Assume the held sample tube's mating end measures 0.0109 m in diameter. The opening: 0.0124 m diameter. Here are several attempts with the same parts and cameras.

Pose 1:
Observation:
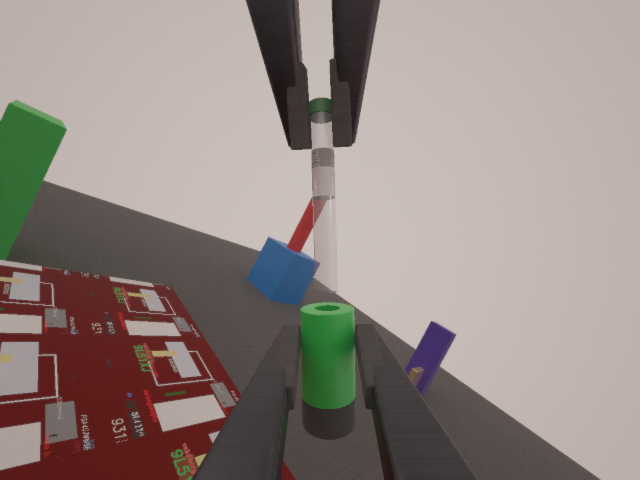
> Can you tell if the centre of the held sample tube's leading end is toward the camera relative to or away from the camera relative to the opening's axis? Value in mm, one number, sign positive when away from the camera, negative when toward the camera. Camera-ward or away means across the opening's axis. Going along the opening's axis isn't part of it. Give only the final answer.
-5

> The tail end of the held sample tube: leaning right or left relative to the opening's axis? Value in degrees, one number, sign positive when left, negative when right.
1

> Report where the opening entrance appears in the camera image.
[327, 308]

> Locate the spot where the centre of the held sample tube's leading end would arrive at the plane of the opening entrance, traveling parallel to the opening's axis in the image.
[327, 310]

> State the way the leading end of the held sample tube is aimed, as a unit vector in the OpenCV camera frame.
[0.03, 1.00, -0.05]

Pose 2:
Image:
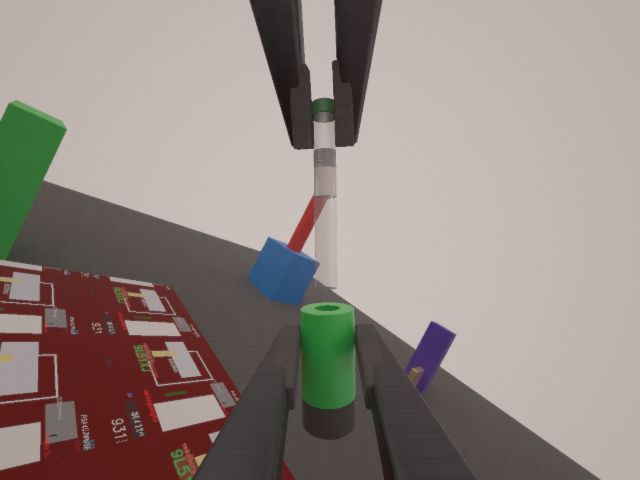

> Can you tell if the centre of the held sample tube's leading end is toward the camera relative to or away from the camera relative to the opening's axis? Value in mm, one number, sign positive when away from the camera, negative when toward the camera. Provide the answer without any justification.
0

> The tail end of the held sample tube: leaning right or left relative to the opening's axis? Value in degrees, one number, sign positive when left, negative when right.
0

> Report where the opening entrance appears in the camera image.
[327, 308]

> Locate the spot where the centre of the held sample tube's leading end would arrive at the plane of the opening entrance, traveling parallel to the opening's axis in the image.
[327, 308]

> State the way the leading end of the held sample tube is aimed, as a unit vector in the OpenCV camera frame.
[0.02, 1.00, -0.02]

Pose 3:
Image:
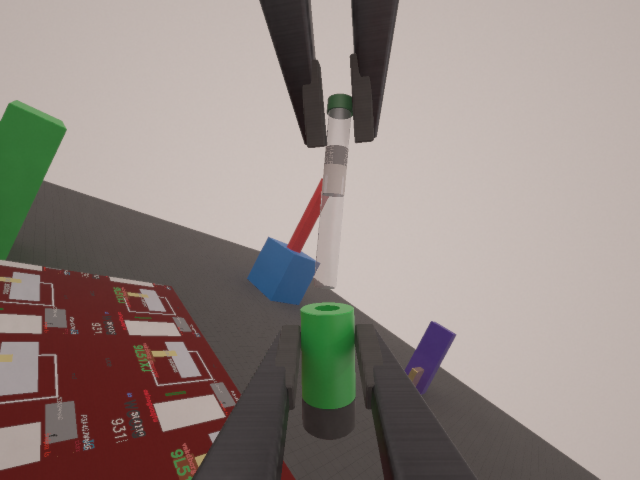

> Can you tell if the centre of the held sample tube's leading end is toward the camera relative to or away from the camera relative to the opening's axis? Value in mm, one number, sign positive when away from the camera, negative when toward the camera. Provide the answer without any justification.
-1

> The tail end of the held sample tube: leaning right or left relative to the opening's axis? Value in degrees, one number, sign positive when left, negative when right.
-6

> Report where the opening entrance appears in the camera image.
[327, 308]

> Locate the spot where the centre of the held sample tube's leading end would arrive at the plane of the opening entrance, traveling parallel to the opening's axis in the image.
[325, 308]

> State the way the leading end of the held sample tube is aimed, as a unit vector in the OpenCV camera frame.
[-0.09, 1.00, 0.00]

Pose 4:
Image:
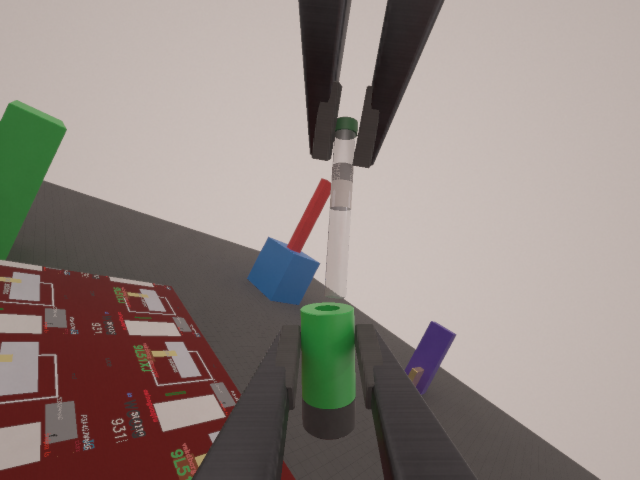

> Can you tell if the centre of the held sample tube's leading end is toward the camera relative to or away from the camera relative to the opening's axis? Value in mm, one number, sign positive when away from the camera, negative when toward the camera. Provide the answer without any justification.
3

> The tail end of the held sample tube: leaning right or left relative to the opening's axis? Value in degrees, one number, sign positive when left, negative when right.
-5

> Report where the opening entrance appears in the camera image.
[327, 308]

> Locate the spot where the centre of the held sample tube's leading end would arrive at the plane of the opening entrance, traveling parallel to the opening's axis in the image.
[335, 306]

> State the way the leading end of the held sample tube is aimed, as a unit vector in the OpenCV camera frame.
[-0.07, 0.99, -0.08]
